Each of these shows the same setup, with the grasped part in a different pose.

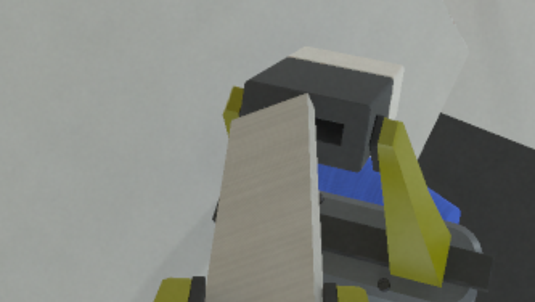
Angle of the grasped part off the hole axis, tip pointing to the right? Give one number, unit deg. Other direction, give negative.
-16
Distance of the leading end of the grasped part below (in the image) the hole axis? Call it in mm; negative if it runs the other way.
-4
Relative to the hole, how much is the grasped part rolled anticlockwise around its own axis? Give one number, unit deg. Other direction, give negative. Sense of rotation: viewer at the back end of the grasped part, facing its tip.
28
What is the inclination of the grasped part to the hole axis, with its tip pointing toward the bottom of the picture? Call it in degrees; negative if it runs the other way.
-14
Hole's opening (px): (301, 126)

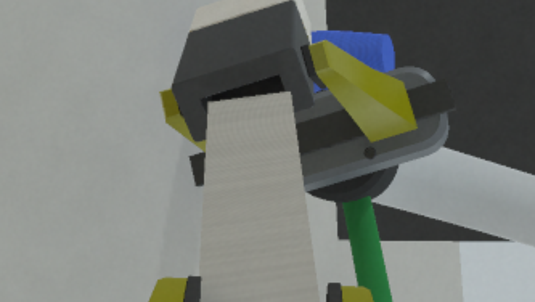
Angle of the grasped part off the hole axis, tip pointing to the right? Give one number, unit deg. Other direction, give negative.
-4
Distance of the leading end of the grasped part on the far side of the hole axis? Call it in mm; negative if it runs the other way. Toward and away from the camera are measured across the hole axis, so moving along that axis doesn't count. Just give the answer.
-1
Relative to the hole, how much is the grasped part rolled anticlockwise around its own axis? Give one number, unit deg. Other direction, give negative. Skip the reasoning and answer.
-12
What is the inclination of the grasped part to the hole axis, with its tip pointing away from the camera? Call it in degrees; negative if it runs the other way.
-2
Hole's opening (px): (243, 96)
